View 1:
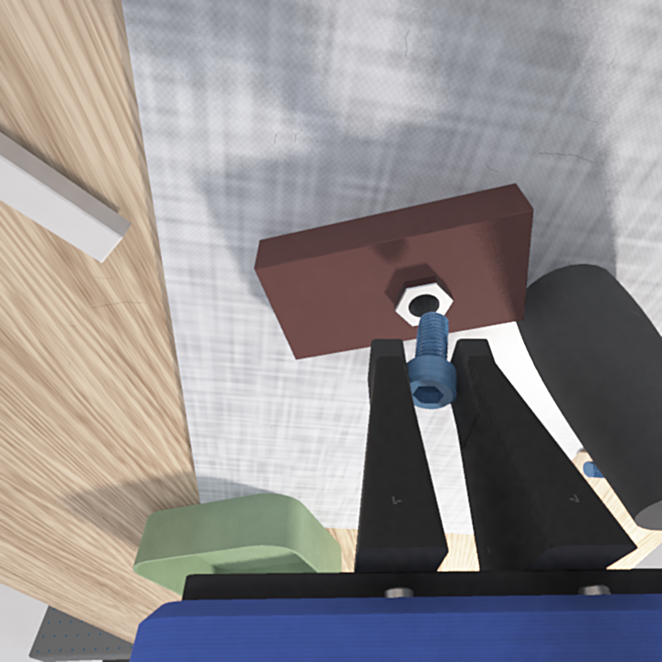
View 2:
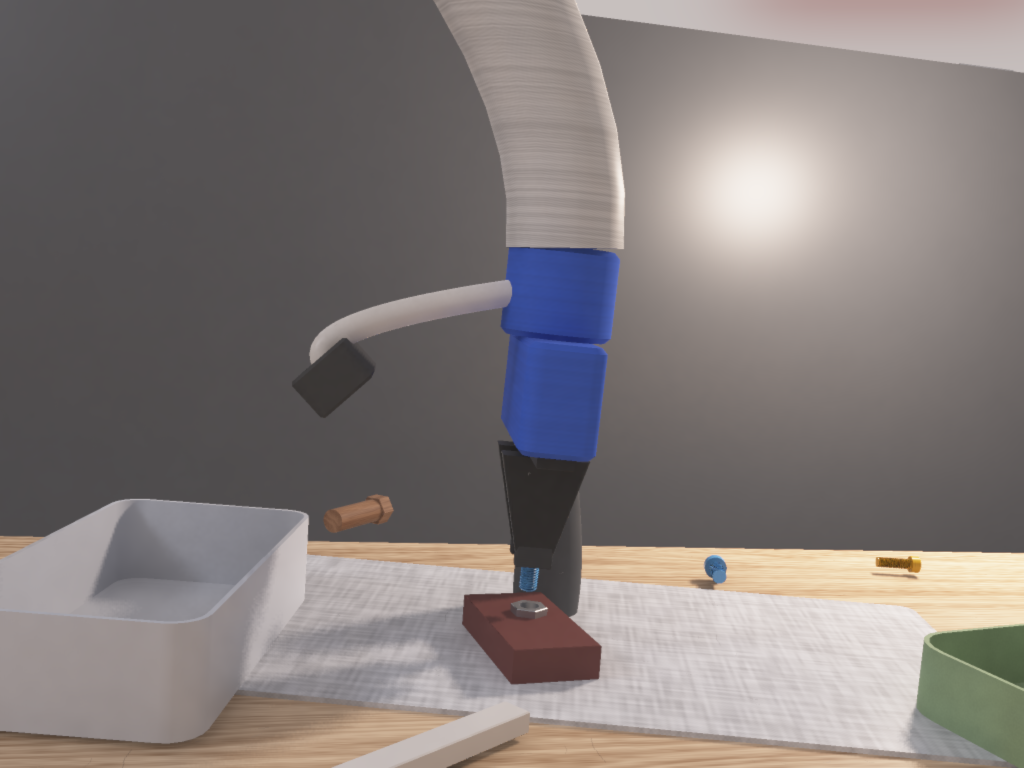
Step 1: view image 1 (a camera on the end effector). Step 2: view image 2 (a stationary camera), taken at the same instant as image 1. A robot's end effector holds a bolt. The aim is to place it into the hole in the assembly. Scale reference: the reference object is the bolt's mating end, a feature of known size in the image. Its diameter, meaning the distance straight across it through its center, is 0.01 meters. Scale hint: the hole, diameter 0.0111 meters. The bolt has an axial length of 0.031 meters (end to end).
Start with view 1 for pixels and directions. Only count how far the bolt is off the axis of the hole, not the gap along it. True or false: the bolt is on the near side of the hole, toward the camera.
True

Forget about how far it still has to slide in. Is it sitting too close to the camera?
Yes

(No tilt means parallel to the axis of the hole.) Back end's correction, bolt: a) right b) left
a

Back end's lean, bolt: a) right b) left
b

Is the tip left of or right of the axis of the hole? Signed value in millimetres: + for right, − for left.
1.8

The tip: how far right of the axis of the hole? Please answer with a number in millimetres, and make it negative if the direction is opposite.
1.8
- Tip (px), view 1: (433, 322)
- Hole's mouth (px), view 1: (424, 306)
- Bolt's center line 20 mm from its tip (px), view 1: (430, 367)
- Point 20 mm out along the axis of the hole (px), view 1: (434, 347)
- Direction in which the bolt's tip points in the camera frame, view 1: [0.21, -0.69, 0.69]
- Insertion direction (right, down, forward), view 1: [-0.01, -0.70, 0.71]
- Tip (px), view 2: (527, 587)
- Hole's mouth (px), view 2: (529, 605)
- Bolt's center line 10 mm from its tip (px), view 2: (529, 571)
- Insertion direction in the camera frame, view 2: [-0.07, 0.99, 0.11]
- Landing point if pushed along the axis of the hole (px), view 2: (526, 604)
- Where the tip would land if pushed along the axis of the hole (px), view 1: (428, 303)

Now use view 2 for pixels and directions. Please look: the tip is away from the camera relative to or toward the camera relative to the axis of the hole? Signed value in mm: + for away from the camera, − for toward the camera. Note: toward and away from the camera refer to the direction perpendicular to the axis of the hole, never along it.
1.3

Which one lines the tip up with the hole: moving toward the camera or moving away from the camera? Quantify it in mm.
Toward, 1.3 mm
